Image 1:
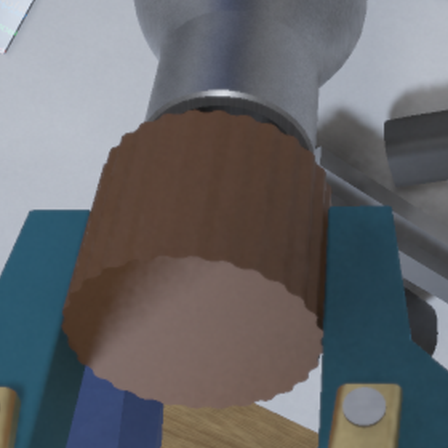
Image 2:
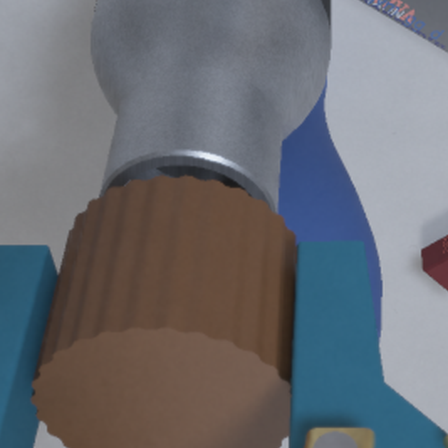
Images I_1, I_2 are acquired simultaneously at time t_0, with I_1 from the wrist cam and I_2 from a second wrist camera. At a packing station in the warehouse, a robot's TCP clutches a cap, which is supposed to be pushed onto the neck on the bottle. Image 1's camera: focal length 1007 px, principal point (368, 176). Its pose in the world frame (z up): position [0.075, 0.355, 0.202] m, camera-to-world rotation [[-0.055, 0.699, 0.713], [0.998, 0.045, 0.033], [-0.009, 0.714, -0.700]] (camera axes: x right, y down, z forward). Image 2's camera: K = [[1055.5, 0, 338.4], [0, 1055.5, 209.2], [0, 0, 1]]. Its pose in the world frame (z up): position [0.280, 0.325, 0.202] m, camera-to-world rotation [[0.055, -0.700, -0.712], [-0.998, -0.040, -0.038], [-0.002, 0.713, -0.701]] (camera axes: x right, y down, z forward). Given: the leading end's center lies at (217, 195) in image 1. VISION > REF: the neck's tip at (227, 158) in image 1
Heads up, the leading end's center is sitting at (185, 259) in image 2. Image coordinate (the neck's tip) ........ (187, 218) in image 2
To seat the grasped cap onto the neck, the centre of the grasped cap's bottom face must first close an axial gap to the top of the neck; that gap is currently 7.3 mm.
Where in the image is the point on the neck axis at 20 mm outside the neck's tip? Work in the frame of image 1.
(210, 270)

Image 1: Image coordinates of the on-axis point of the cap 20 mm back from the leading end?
(198, 315)

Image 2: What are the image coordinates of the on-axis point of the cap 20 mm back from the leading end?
(169, 384)

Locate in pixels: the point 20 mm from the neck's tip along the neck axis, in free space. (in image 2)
(171, 334)

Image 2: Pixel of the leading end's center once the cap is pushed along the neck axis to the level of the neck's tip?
(191, 220)

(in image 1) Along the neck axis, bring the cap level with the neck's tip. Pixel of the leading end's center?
(223, 157)

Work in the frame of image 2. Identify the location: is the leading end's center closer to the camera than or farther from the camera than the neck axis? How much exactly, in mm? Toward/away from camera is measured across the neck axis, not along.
0 mm

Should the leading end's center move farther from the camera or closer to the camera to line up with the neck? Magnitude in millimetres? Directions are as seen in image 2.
0 mm
